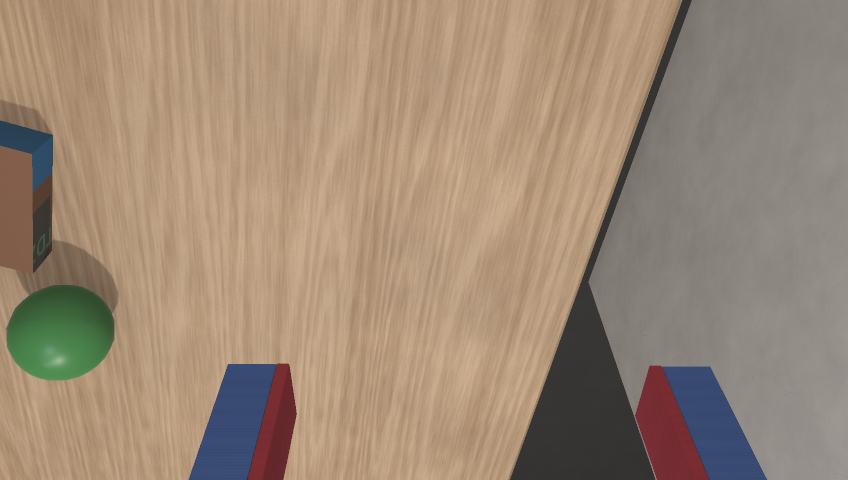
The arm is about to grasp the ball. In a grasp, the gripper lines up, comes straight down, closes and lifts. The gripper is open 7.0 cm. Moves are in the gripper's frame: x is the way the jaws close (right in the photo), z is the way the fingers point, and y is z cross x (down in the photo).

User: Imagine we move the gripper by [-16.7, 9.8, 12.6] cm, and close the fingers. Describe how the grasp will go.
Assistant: It's held firmly, and lifts cleanly.

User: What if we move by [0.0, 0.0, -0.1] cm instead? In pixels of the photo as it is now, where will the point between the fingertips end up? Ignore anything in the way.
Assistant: [468, 393]

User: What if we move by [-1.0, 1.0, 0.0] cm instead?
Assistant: [416, 423]

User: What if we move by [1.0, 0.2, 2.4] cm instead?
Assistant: [504, 317]

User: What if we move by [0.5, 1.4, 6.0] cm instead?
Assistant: [471, 265]
